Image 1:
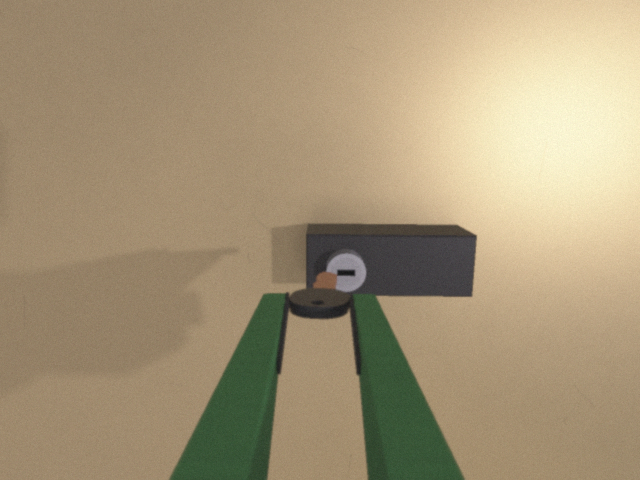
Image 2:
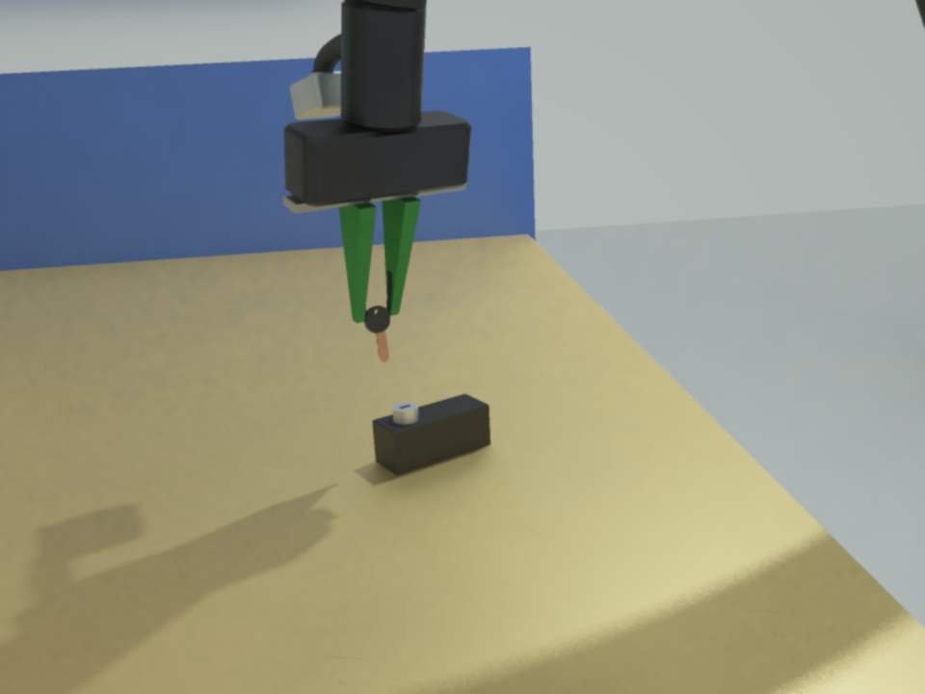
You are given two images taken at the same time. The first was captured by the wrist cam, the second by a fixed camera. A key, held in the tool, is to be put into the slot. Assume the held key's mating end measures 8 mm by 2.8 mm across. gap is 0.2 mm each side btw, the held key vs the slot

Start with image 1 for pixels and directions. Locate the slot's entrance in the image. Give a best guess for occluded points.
(346, 272)

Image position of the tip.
(326, 275)

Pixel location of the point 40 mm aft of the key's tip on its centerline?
(316, 312)

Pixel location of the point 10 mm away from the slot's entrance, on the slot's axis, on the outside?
(347, 279)

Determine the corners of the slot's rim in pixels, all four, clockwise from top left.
(337, 269), (355, 269), (355, 276), (337, 276)

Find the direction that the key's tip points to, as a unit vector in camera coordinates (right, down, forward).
[0.09, -0.19, 0.98]

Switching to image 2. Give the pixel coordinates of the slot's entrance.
(405, 406)

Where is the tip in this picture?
(384, 361)

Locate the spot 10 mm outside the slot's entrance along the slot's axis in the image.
(404, 393)

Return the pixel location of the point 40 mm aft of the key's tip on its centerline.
(375, 306)

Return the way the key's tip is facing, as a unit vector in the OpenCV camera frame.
[0.12, 0.93, 0.35]

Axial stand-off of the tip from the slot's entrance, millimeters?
33.1 mm

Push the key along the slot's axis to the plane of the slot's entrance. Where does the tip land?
(387, 406)

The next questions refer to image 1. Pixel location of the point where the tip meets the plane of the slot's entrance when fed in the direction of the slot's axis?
(325, 255)

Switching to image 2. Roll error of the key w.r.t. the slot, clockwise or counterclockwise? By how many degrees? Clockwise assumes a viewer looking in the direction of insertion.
0°

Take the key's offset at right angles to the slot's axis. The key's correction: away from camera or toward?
Toward the camera.

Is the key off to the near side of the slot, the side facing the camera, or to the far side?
far

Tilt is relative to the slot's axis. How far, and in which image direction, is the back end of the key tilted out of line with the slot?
4° to the left

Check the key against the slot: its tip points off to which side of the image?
Right

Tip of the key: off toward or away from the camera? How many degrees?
Away, 2°

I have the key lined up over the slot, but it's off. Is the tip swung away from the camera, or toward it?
Away from the camera.
